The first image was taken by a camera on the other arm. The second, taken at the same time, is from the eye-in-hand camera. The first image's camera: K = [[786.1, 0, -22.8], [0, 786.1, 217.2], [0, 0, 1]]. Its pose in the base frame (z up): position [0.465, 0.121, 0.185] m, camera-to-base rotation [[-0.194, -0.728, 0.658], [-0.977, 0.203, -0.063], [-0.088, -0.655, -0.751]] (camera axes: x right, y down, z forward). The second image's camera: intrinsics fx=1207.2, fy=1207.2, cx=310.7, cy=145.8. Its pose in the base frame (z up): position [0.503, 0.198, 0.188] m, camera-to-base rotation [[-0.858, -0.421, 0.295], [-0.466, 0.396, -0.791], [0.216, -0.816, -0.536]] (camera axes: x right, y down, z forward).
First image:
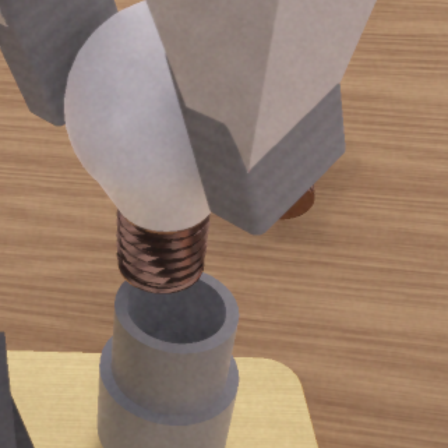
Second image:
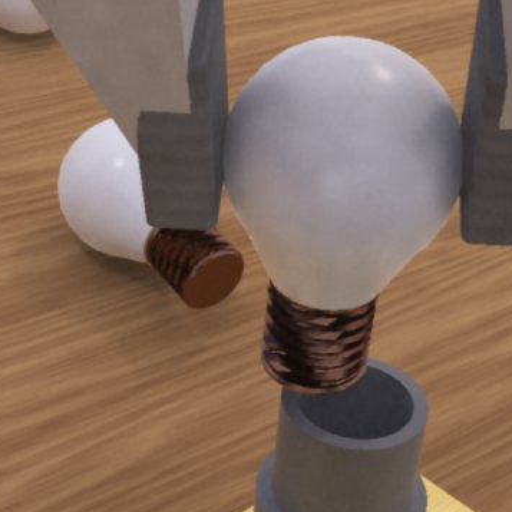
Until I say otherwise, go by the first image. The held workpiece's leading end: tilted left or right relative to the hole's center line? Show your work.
Leading end at (160, 264)
30 mm back along its center line: (168, 110)
If it were straight, that would be at (176, 103)
The difference has a component of 6.7 px left
At about 7.57 px/mm, that's 6.7 / 7.57 = 0.9 mm
Its rear end leans asin(0.9 / 30) = 2° that way, so its leading end points right
So: right
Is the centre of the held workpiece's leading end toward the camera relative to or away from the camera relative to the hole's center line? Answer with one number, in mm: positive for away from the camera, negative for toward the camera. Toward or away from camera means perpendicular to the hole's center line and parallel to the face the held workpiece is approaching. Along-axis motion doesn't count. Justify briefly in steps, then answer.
The first image: leading end at (160, 264), hole at (175, 306)
The second image: leading end at (312, 361), hole at (355, 399)
Let g be the gap along the axis, d the offset away from the first image's camera, and s the offset to the right in the first image
s ≈ -3.2 mm
In the first image it looks 6.4 mm out along the axis: 0.7 g + 0.71 d + 0.01 s = 6.4
In the second image it looks -6.1 mm across the axis (right is positive): -0.7 d + 0.72 s = -6.1
Solving: g = 3.7 mm, d = 5.4 mm
So: 5.4
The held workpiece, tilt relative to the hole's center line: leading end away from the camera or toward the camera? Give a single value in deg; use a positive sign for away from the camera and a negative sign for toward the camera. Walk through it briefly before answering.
Leading end at (160, 264)
30 mm back along its center line: (168, 110)
If it were straight, that would be at (176, 103)
The difference has a component of 6.8 px toward the camera
At about 3.92 px/mm, that's 6.8 / 3.92 = 1.7 mm
Its rear end leans asin(1.7 / 30) = 3° that way, so its leading end points away from the camera
So: 3
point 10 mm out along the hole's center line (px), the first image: (181, 260)
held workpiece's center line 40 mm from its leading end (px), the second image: (352, 88)
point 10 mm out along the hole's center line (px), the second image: (364, 336)
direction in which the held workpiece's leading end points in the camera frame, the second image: [-0.11, 0.86, 0.50]
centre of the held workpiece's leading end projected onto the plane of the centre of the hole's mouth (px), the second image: (310, 384)
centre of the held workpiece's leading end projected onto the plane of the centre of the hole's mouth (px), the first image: (158, 280)
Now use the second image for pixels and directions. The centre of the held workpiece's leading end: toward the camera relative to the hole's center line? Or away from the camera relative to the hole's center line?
away
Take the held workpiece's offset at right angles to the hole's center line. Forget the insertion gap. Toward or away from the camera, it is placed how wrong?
Too far away from the camera
